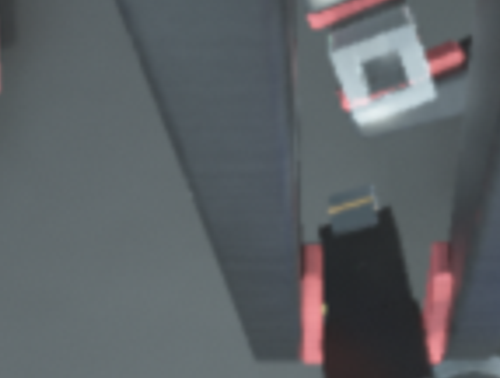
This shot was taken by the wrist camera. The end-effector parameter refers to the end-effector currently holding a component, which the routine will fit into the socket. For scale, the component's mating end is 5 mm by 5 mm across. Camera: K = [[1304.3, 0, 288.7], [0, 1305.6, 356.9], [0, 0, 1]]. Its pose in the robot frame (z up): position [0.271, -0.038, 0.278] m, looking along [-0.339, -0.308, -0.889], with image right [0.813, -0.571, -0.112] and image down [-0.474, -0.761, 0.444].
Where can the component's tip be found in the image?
[355, 206]
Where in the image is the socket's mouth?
[383, 75]
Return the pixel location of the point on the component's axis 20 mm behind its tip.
[369, 307]
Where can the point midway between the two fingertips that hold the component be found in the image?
[371, 346]
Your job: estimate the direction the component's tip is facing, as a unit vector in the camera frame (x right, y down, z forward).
[-0.03, -0.61, 0.79]
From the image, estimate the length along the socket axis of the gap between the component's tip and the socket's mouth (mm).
20.3
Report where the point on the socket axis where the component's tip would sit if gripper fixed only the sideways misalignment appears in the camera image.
[398, 155]
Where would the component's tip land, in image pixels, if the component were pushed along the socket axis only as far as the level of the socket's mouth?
[345, 123]
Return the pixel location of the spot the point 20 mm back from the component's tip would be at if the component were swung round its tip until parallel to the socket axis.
[368, 307]
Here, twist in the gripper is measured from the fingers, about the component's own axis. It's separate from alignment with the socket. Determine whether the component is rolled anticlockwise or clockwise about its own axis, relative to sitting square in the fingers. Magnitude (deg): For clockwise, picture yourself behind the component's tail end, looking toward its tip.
17° anticlockwise
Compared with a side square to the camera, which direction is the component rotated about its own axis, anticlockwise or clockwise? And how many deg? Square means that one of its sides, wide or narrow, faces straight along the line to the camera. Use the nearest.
10° anticlockwise
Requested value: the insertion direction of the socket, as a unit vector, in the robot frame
[0.00, 0.24, -0.97]
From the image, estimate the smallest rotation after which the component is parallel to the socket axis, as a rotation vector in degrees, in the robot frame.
[0, 0, 0]
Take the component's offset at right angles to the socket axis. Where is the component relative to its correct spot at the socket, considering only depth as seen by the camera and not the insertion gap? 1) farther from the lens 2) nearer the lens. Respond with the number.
1
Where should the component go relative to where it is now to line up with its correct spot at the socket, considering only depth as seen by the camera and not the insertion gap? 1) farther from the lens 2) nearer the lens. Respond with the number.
2
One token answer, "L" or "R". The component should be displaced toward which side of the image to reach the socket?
R
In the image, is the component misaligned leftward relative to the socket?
Yes
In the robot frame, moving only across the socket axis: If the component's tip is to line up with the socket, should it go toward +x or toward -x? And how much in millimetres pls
7.6 mm +x
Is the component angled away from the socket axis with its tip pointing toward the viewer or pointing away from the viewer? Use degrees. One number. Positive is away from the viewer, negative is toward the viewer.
0
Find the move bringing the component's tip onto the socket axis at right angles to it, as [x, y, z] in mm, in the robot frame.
[7.6, 2.6, 0.6]
